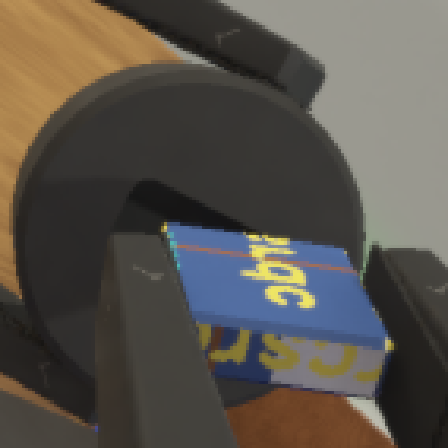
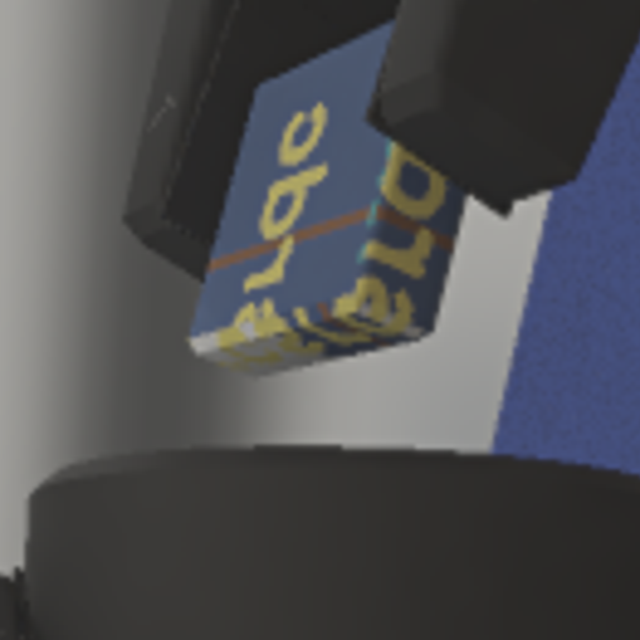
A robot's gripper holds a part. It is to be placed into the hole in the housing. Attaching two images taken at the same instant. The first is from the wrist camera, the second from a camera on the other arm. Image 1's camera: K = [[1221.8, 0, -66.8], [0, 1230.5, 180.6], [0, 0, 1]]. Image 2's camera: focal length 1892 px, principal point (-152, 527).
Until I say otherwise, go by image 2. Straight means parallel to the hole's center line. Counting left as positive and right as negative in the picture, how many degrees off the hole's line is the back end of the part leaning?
-11.4°

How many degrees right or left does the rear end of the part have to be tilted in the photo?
11.4° left.

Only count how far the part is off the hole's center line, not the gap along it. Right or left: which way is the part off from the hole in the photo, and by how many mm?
Left, 2.4 mm

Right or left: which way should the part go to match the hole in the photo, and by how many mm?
Right, 2.4 mm

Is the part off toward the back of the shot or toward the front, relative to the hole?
Toward the back

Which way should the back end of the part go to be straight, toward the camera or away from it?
Toward the camera, by 6.9°.
